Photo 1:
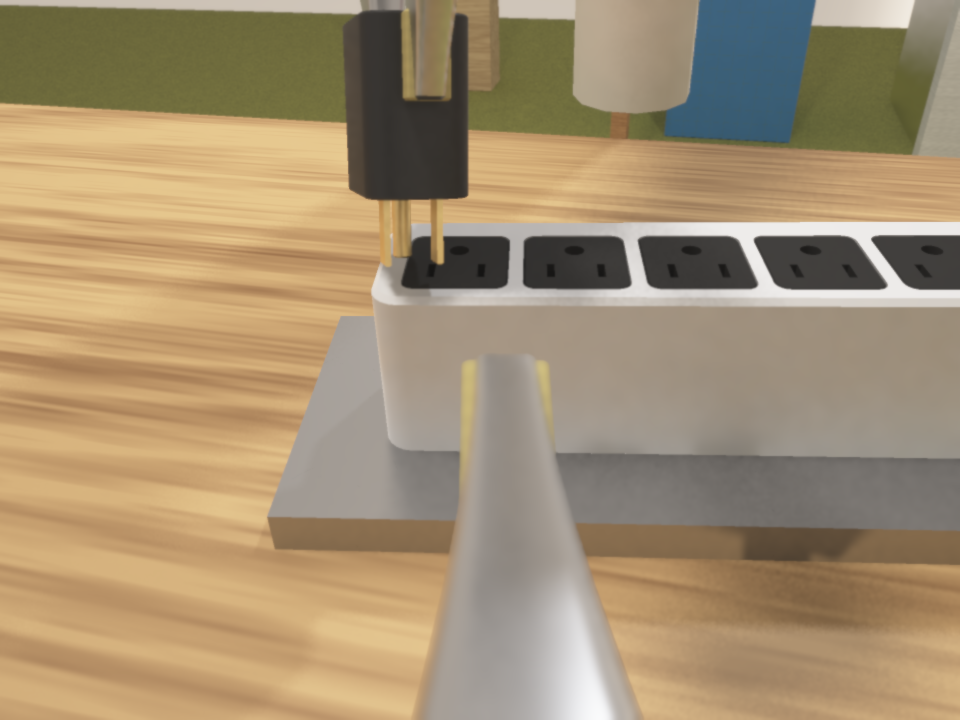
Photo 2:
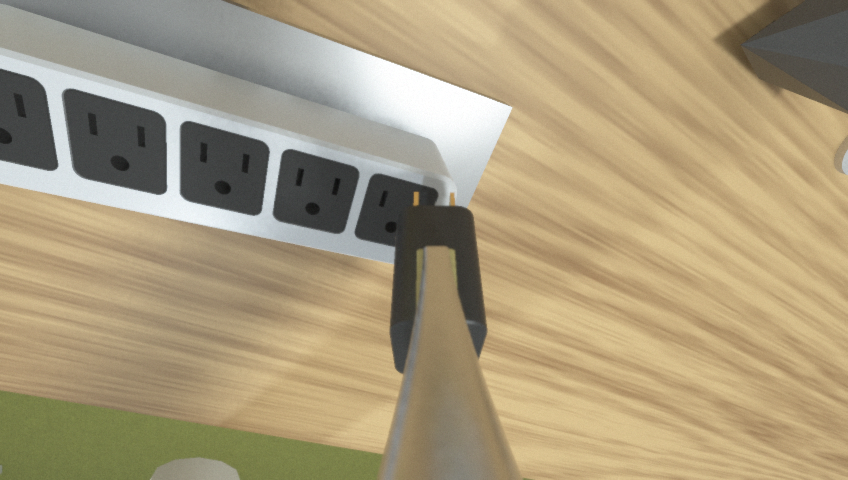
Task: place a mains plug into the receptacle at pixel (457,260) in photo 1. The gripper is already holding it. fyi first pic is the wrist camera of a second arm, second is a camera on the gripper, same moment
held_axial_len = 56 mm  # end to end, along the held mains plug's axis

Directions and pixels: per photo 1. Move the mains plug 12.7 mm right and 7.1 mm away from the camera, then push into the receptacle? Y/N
No. Tilt the mains plug's rear end 3° left and 18° toward the camera, pivoting on its tip. Roll it 20° clockwise, as seen from its rear end. Then make that move, and push it straight in.
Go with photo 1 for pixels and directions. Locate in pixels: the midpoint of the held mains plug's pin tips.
(407, 260)
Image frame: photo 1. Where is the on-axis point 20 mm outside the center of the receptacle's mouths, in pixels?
(454, 188)
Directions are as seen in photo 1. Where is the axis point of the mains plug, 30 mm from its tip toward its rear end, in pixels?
(404, 135)
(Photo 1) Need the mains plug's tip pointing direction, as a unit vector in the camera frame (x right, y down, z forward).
[0.00, 0.96, 0.27]
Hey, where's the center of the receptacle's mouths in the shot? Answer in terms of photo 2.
(395, 214)
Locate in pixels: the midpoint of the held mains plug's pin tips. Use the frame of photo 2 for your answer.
(433, 208)
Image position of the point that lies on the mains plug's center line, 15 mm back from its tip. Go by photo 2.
(434, 239)
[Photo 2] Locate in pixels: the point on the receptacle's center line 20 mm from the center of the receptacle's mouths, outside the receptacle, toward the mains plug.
(399, 242)
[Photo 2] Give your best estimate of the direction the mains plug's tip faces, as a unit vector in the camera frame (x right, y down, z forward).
[0.00, -0.77, 0.64]
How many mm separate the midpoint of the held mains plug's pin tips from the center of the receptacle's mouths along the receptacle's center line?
4.7 mm
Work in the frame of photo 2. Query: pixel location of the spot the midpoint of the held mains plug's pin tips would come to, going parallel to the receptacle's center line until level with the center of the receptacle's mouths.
(431, 202)
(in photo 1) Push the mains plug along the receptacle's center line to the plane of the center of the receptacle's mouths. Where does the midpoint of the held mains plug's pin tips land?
(408, 277)
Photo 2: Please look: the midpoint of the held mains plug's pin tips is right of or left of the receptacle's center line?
Right
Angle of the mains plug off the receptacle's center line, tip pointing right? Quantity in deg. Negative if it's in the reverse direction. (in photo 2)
10
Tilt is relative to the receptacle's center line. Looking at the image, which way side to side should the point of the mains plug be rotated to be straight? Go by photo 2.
Left
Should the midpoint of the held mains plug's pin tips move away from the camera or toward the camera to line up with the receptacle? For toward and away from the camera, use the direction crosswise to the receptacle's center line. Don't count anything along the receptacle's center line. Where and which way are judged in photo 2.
Away
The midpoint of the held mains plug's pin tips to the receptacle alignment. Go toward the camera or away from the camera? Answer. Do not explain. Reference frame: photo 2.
Away
